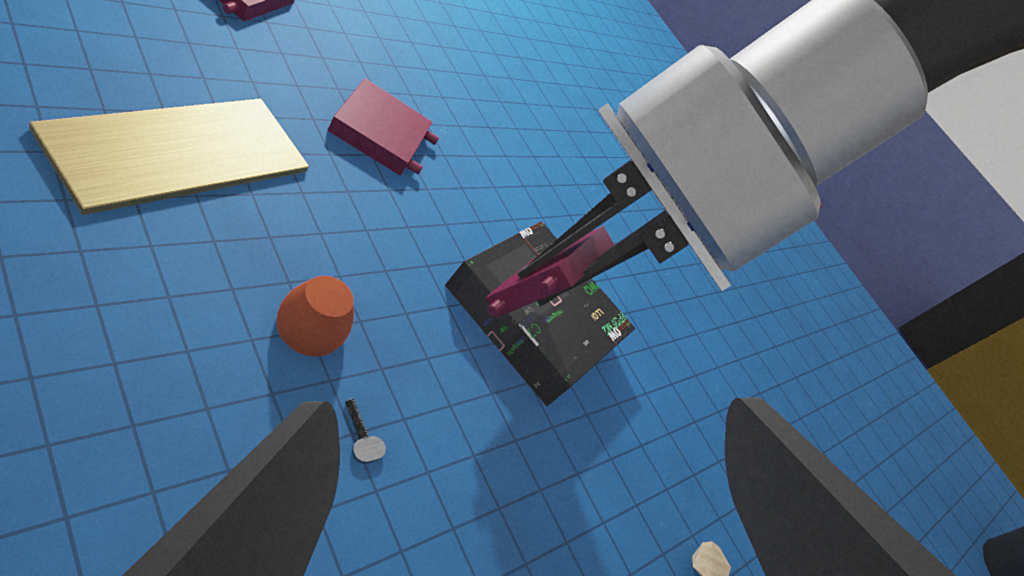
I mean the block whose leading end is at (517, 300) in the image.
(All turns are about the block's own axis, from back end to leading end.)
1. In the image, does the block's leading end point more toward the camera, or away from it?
toward
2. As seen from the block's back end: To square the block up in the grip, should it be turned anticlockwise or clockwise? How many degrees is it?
6° clockwise
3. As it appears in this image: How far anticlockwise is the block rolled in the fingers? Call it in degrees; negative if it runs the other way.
-6
